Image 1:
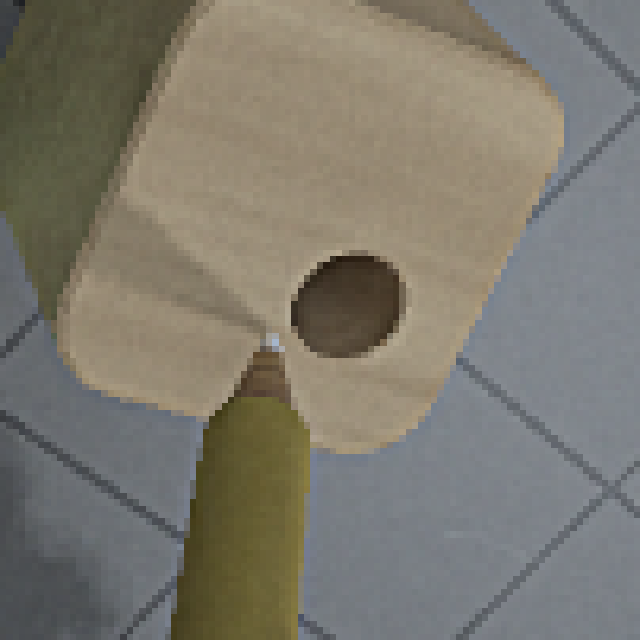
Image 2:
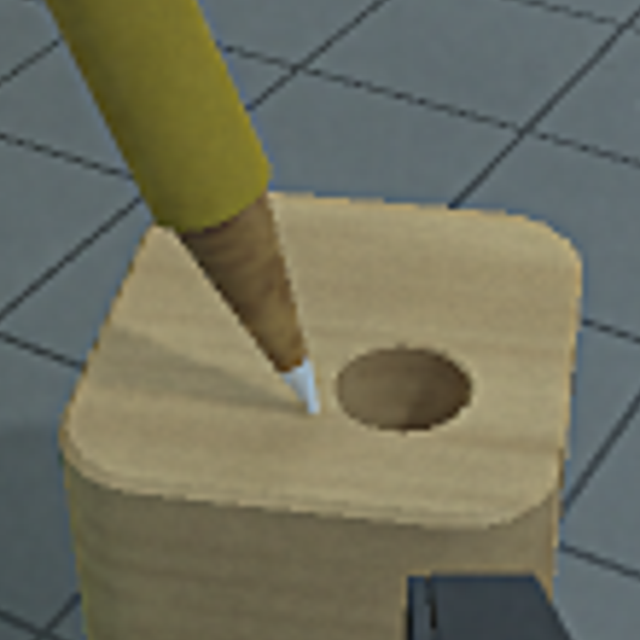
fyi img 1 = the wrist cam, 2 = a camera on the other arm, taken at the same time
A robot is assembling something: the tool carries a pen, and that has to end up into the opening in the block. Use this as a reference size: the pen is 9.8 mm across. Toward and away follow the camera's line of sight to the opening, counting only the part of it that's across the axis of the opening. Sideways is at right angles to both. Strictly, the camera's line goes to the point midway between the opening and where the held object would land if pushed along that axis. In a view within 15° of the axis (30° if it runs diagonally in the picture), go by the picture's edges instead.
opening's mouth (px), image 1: (348, 307)
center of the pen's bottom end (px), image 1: (271, 335)
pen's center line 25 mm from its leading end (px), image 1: (255, 454)
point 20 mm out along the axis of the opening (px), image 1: (414, 407)
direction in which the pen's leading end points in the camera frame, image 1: [0.00, -0.59, 0.81]
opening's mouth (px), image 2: (401, 385)
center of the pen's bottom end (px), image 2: (315, 411)
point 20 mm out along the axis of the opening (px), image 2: (405, 185)
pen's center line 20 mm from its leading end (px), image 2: (226, 223)
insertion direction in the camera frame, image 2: [0.02, 0.79, 0.61]
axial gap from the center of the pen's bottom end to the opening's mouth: 0.3 mm
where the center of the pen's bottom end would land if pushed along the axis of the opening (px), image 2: (315, 414)
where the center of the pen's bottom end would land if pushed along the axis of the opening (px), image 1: (270, 334)
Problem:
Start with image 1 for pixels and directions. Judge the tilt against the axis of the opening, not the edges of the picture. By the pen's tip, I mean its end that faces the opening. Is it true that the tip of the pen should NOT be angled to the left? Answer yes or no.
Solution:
no
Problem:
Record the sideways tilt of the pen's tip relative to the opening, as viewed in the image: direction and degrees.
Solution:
Right, 14°
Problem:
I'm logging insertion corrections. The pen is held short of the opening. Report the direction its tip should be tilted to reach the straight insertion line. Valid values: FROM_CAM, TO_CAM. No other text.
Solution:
TO_CAM
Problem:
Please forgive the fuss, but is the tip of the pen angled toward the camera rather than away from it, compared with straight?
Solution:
No
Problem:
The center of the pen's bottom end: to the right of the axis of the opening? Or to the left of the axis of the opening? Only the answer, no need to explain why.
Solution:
left
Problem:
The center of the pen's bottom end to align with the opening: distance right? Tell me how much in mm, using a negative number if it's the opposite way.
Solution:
7.9
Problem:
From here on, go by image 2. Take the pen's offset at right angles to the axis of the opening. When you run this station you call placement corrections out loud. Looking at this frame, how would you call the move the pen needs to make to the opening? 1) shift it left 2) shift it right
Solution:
2
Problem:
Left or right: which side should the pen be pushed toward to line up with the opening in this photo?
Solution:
right
